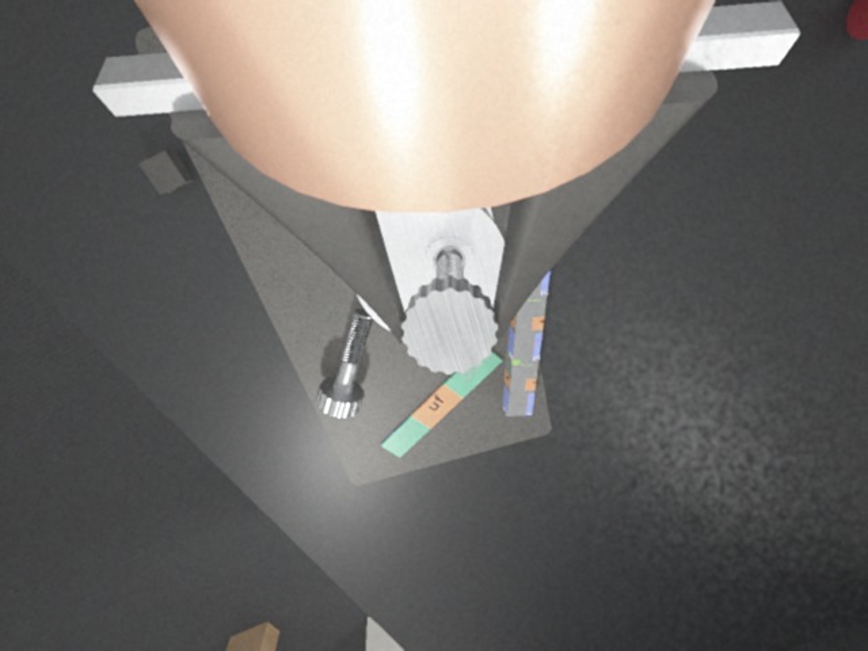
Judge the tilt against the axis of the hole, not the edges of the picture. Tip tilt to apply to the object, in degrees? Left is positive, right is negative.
+2°
